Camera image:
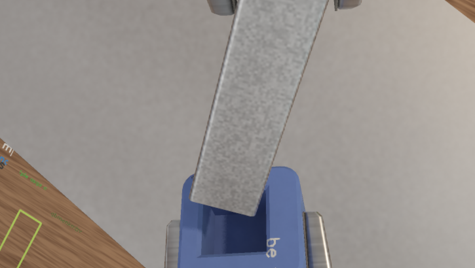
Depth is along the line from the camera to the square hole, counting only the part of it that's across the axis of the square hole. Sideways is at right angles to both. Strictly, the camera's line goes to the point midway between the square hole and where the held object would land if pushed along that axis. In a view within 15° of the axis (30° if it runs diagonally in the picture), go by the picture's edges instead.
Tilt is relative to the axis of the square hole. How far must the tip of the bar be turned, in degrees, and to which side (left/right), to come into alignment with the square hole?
30 degrees, right
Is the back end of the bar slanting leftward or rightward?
It slants rightward.
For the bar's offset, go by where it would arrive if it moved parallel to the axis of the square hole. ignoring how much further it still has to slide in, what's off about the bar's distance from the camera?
it's too far
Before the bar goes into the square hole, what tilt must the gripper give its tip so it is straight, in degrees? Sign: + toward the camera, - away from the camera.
-14°
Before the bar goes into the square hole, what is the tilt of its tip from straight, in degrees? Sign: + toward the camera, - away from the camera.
+14°
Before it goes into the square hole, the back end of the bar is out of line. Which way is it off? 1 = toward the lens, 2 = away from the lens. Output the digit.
2
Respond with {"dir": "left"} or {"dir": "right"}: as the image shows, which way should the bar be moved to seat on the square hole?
{"dir": "left"}
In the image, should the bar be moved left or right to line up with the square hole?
Left
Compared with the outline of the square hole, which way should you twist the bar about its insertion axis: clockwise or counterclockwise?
Twist it counterclockwise.
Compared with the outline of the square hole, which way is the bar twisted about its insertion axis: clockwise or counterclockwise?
It's twisted clockwise.
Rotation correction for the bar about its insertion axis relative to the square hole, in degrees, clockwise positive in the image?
-7
